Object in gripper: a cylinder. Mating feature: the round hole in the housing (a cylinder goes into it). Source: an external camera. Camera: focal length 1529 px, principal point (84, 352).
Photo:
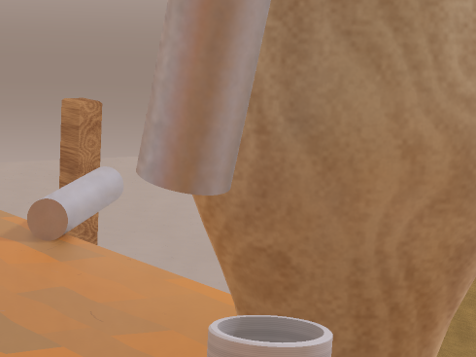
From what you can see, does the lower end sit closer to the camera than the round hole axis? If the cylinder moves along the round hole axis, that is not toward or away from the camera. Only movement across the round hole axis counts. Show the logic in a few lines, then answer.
Lower end at (183, 178), round hole at (270, 329)
Gap along the axis ≈ 23.8 mm
Pushed straight in, it lands at (177, 304)
Its miss has a component of 19.5 px farther from the camera
Scale that way ≈ 1.27 px/mm
Offset = 19.5 / 1.27 = 15.4 mm
Final answer: no
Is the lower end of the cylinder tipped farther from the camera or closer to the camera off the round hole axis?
farther
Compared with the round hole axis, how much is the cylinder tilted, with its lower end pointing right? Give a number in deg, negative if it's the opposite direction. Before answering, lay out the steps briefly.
Lower end at (183, 178)
30 mm back along its center line: (215, 17)
If it were straight, that would be at (191, 11)
The difference has a component of 25.1 px right
At about 5.65 px/mm, that's 25.1 / 5.65 = 4.4 mm
Its top leans asin(4.4 / 30) = 8° that way, so its lower end points left
Final answer: -8
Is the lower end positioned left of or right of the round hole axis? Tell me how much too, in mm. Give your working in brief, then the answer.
Lower end at (183, 178), round hole at (270, 329)
Gap along the axis ≈ 23.8 mm
Pushed straight in, it lands at (177, 304)
Its miss has a component of 94.6 px left
Scale that way ≈ 5.5 px/mm
Offset = 94.6 / 5.5 = 17.2 mm
Final answer: left, 17.2 mm
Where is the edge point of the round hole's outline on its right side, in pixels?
(324, 332)
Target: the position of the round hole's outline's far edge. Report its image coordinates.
(269, 316)
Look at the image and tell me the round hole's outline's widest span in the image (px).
107 px
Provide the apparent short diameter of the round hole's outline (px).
25 px
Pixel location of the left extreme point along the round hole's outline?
(217, 326)
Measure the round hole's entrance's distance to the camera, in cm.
27.3 cm
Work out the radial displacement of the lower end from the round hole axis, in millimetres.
23.1 mm
